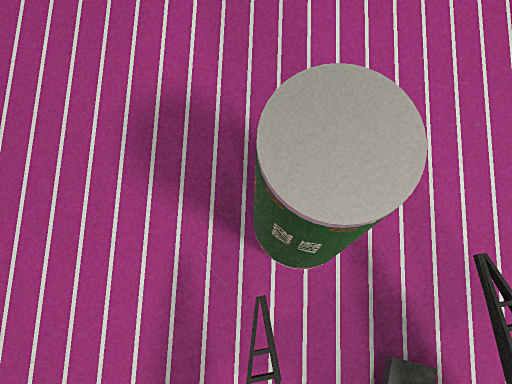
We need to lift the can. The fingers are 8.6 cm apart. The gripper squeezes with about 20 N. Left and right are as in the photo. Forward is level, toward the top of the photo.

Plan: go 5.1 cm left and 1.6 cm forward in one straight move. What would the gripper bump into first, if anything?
The can
